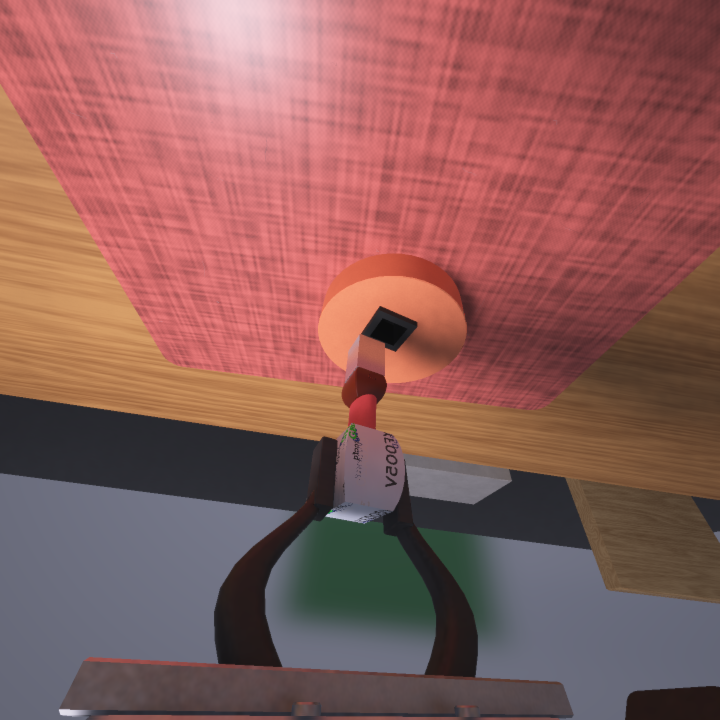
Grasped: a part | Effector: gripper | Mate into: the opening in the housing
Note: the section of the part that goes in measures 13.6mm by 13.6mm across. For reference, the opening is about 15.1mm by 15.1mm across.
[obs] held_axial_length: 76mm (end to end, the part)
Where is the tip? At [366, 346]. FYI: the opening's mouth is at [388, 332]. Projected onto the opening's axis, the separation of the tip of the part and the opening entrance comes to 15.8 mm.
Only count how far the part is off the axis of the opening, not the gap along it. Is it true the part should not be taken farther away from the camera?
No
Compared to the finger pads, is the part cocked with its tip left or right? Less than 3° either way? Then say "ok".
ok
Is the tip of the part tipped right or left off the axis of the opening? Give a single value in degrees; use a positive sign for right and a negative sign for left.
-1
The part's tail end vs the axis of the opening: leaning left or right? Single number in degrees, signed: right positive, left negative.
1
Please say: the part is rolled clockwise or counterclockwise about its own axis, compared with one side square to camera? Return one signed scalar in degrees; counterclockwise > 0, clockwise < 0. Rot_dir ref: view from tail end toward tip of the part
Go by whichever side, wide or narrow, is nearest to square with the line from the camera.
-24
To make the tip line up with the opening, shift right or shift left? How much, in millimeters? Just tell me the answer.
Right, 10.8 mm
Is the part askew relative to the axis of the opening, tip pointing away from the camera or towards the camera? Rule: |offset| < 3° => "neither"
neither
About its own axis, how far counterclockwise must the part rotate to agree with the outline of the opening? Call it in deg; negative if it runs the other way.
0
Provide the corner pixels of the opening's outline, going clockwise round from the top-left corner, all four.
[382, 318], [407, 328], [393, 345], [369, 336]
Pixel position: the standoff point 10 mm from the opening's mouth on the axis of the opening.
[387, 345]
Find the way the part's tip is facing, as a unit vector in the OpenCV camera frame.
[0.06, -0.76, 0.65]
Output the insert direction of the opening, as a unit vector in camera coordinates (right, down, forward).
[0.08, -0.75, 0.66]
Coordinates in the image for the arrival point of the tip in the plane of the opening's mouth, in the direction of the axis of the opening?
[368, 324]
